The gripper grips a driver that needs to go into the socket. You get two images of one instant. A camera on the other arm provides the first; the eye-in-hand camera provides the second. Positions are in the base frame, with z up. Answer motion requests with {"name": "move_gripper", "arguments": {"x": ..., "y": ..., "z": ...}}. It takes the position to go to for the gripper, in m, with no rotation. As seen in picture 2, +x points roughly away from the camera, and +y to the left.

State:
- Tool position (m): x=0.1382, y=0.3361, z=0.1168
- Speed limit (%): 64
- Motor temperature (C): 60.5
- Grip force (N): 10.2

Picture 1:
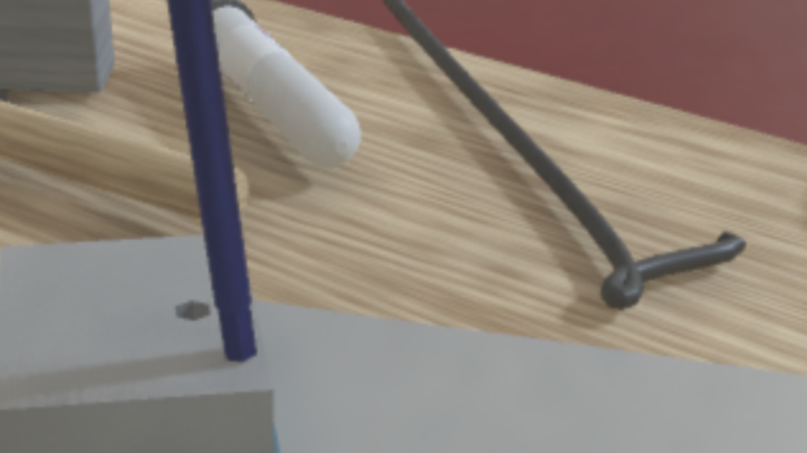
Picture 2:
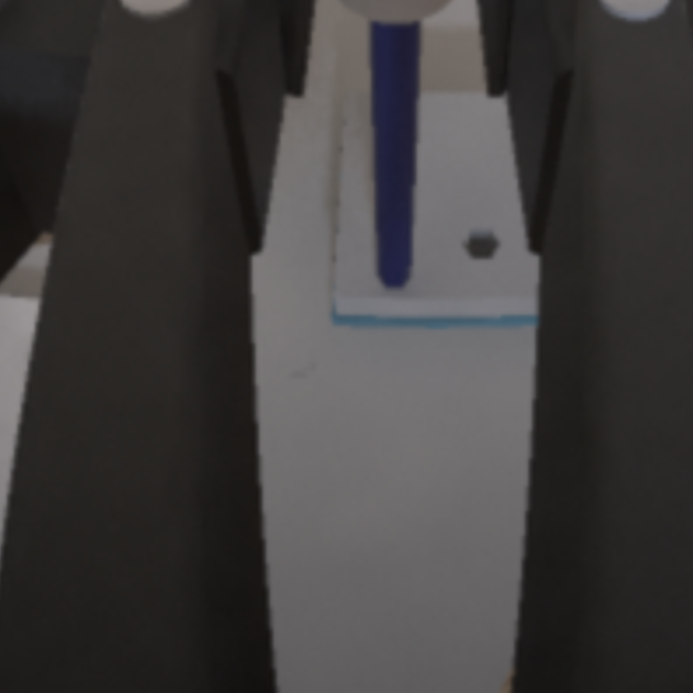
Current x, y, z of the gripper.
x=0.1382, y=0.3361, z=0.1168
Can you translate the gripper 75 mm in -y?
{"name": "move_gripper", "arguments": {"x": 0.1382, "y": 0.2611, "z": 0.1168}}
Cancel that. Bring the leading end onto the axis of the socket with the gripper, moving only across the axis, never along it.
{"name": "move_gripper", "arguments": {"x": 0.1474, "y": 0.3213, "z": 0.1168}}
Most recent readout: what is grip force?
10.2 N
